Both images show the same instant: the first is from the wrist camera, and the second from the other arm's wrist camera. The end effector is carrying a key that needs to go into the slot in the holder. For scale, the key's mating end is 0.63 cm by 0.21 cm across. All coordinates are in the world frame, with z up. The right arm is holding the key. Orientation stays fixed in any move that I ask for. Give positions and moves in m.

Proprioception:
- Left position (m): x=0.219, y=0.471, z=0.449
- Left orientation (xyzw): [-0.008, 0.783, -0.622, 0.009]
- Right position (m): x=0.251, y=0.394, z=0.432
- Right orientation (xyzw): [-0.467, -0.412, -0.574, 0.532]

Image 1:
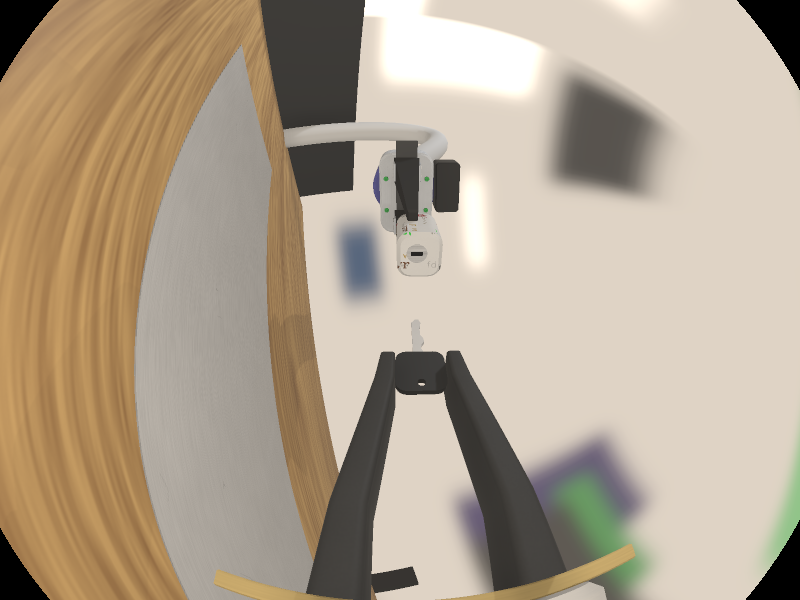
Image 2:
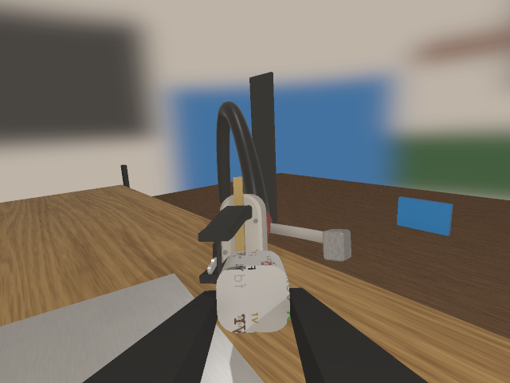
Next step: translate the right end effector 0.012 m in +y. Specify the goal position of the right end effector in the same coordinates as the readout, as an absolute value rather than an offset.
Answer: x=0.251, y=0.406, z=0.432
